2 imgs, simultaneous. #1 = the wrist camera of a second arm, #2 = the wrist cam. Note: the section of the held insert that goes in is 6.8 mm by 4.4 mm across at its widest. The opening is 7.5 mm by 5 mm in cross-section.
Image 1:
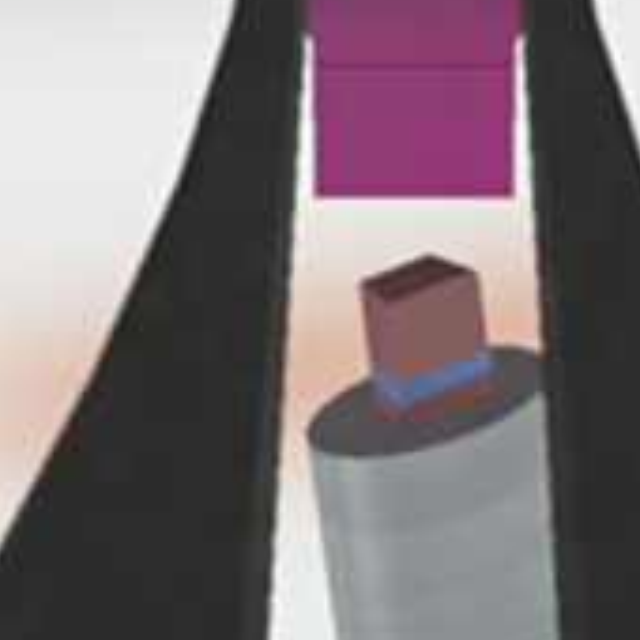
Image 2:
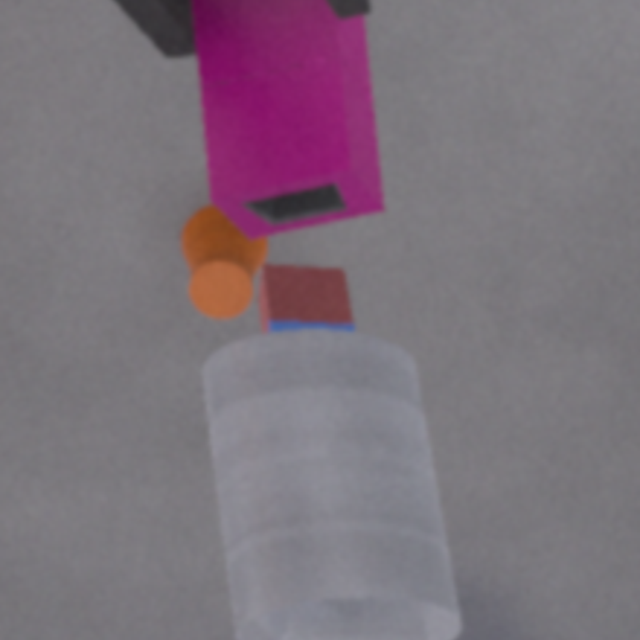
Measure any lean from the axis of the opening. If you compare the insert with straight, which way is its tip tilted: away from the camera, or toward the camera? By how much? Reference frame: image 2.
Away from the camera, 15 degrees

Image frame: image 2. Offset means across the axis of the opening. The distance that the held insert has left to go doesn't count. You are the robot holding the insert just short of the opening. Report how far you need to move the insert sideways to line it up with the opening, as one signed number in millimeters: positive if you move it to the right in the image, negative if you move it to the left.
+0.8 mm

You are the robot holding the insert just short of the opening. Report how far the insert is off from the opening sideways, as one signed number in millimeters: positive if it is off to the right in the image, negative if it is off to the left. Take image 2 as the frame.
-0.8 mm

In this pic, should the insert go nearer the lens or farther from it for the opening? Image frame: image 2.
Farther

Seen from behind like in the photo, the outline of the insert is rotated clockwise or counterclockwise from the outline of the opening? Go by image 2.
clockwise

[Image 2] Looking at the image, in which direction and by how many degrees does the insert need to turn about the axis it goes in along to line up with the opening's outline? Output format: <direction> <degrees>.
counterclockwise 35

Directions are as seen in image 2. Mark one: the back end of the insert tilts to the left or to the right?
right

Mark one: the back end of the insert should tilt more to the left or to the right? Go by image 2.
left

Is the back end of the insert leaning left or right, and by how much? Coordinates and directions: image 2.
Right, 3°
